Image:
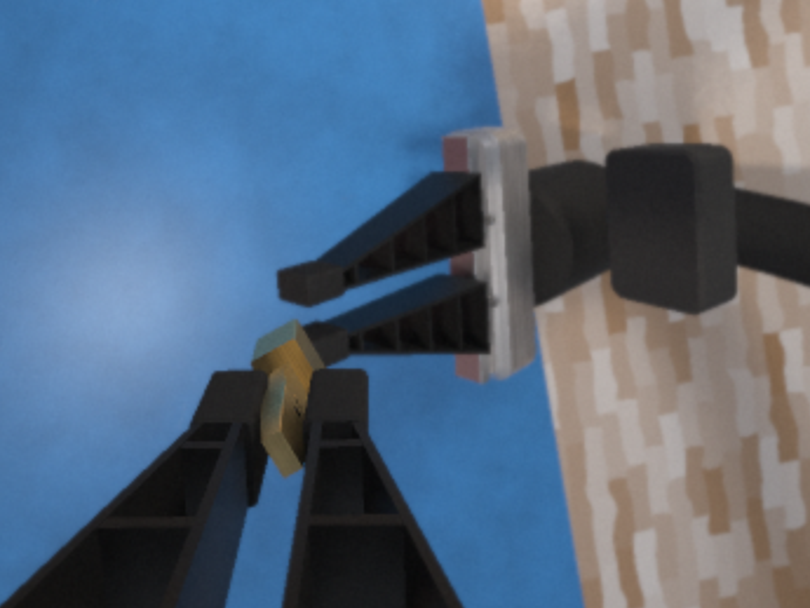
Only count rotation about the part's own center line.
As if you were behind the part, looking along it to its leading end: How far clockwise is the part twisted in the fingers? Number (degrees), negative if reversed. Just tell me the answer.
-27

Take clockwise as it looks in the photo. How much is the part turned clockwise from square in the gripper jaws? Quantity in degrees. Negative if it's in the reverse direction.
-27
